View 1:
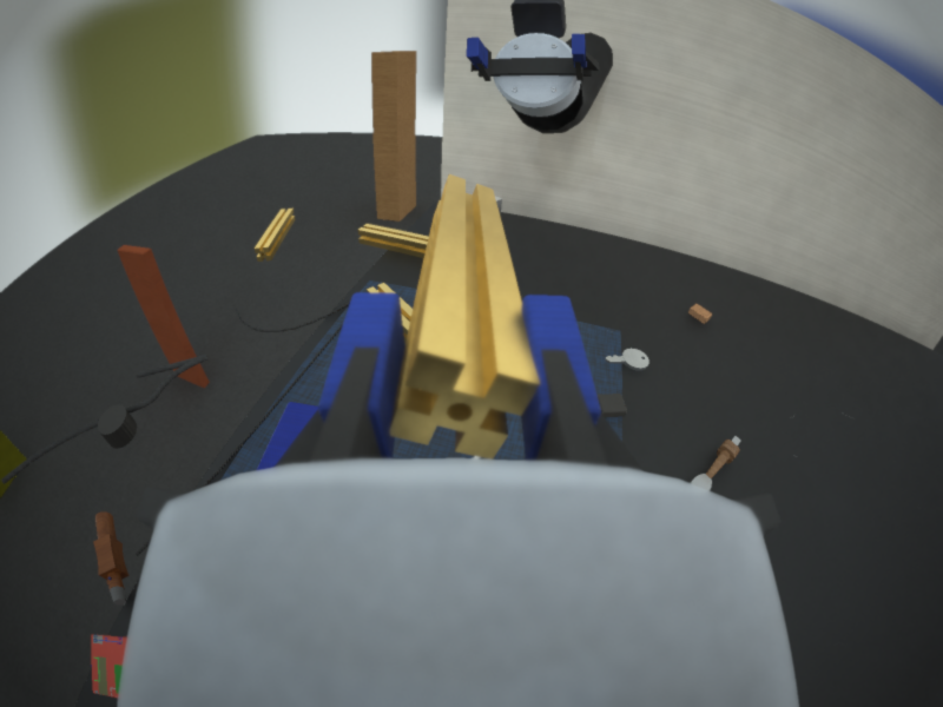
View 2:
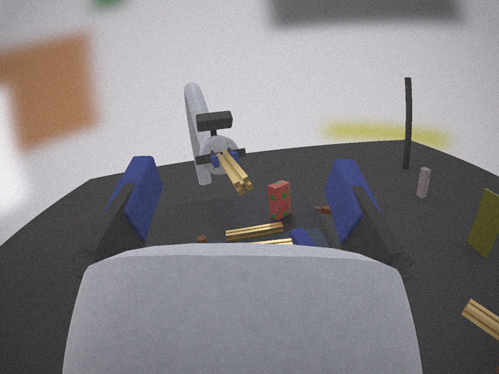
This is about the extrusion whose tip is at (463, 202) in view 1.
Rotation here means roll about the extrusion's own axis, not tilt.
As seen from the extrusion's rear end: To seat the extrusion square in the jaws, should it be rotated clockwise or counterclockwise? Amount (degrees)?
counterclockwise, 19°
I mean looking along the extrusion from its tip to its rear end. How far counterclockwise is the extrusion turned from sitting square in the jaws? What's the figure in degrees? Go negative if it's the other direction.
19
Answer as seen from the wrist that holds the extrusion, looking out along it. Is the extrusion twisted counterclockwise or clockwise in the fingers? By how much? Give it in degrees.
clockwise, 19°
